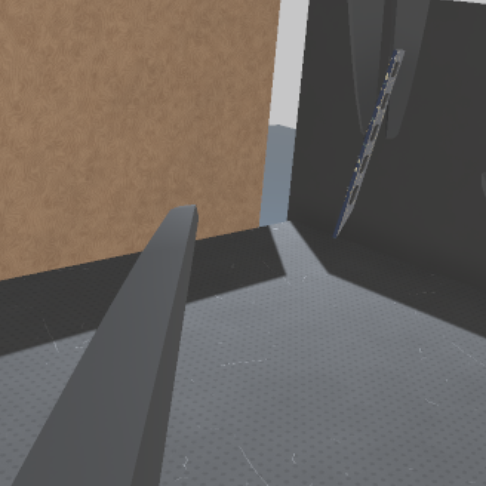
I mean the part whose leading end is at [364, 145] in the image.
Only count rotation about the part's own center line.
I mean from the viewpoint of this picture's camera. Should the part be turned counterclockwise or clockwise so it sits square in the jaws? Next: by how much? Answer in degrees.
counterclockwise, 11°

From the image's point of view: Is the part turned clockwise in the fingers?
yes

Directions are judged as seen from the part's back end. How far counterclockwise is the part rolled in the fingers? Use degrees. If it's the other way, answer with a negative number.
11
